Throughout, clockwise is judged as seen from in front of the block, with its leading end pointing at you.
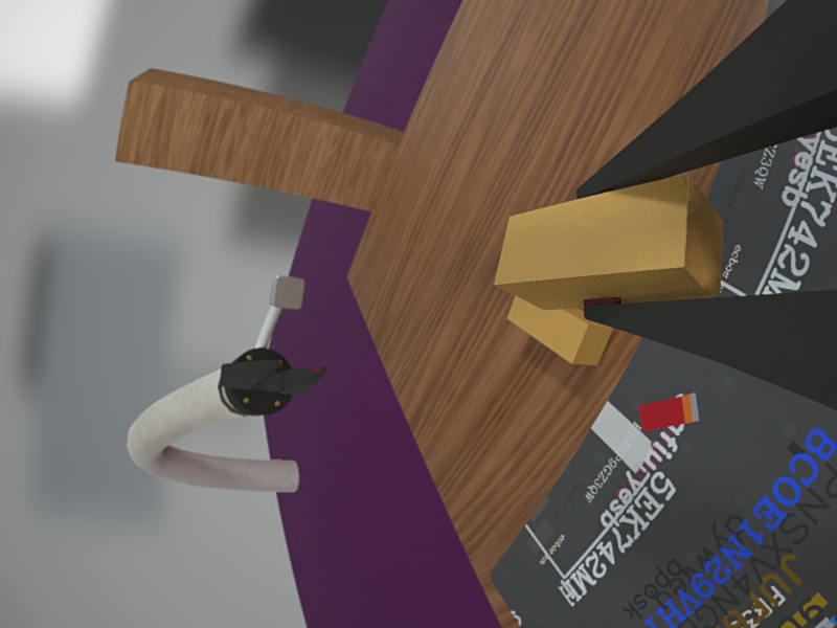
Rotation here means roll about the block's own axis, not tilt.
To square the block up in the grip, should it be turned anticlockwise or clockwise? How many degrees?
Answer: 20° clockwise

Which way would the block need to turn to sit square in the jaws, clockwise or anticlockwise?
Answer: clockwise
